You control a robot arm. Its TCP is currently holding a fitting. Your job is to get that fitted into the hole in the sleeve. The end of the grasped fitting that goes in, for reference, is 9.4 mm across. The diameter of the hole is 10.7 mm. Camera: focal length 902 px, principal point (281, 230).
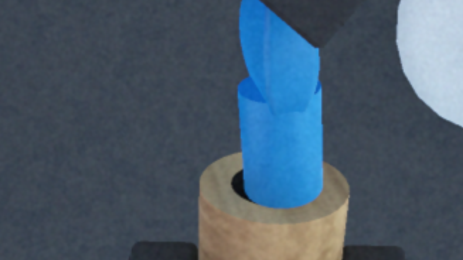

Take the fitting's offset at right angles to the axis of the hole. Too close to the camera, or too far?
Too close.
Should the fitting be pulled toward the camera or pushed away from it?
pushed
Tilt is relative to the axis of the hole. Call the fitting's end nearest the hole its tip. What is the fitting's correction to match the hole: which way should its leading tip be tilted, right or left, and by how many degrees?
Left, 6 degrees
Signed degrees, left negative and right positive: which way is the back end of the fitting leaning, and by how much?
-6°
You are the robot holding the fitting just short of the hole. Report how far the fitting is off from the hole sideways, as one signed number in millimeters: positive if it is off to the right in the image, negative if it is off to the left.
+1 mm
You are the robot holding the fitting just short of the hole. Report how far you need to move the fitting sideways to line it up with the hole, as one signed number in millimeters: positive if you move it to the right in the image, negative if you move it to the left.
-1 mm
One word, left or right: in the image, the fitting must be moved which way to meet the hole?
left
